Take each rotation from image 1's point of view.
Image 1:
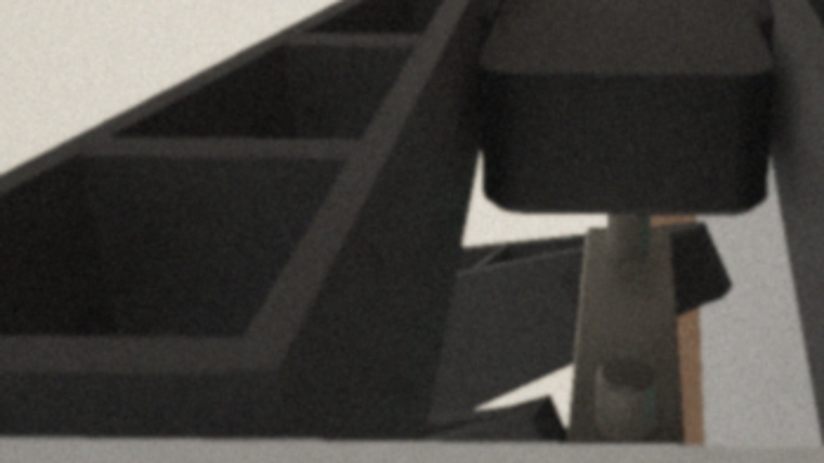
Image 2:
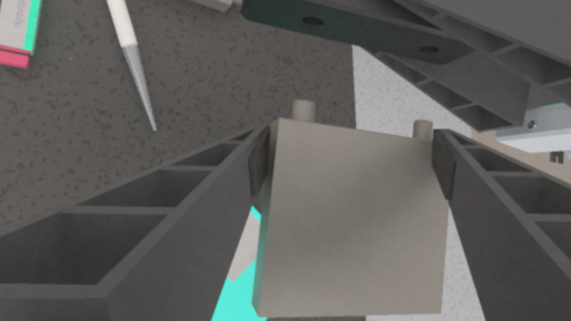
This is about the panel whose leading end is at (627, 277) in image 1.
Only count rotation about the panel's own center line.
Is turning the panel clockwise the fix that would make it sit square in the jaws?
Yes

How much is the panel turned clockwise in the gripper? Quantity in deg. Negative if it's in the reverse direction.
-21
